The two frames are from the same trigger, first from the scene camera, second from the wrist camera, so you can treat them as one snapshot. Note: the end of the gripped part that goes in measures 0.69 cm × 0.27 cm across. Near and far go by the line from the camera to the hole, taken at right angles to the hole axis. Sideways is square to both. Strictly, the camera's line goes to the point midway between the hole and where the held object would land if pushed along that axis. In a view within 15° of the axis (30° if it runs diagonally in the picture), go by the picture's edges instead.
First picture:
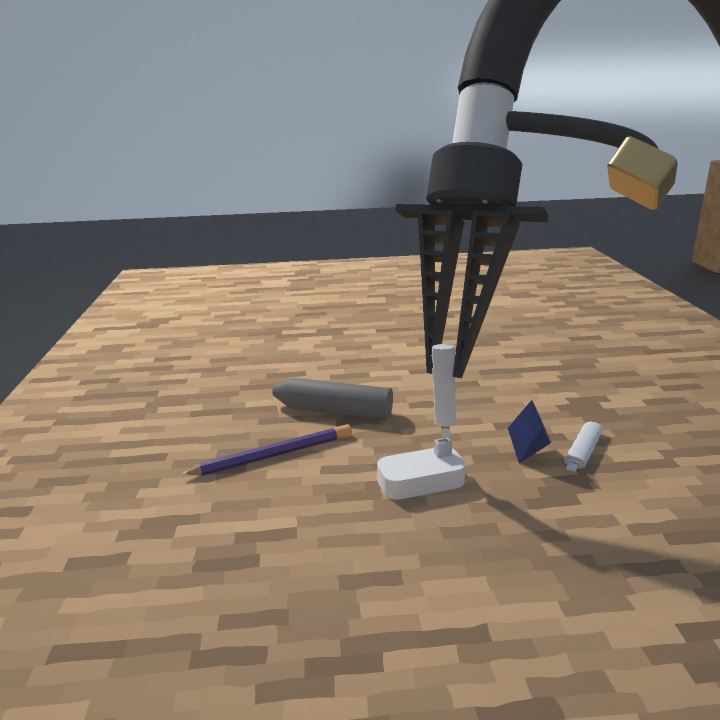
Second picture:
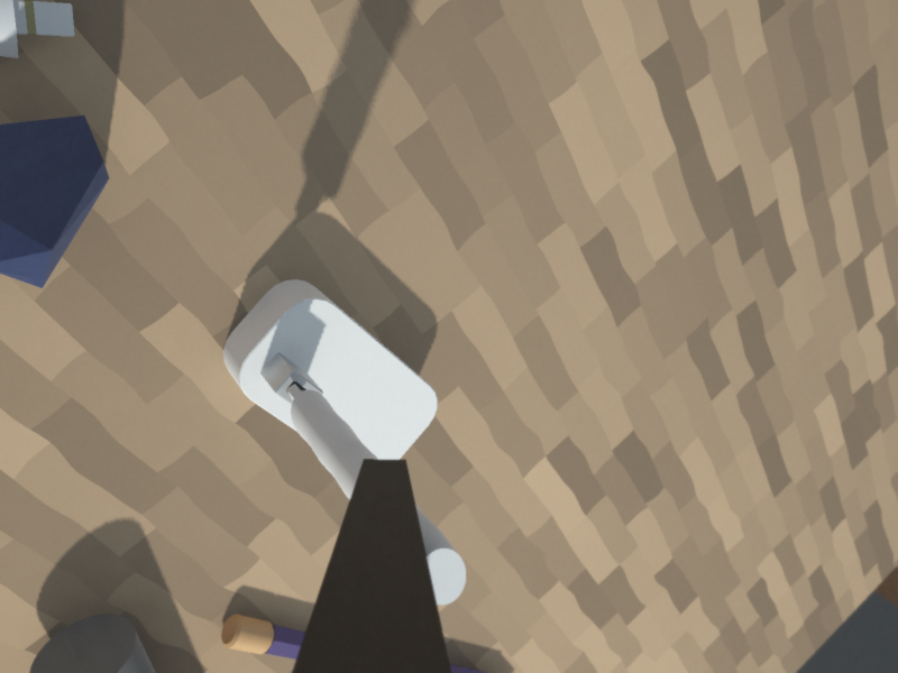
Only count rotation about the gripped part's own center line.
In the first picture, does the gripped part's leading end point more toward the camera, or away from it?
Away
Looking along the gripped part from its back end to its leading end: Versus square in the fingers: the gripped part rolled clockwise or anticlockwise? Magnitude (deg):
21° anticlockwise
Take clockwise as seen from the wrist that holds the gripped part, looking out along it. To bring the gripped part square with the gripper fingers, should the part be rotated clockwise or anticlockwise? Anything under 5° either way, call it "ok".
Clockwise
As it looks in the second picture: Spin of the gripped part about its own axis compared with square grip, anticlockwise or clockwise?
Anticlockwise
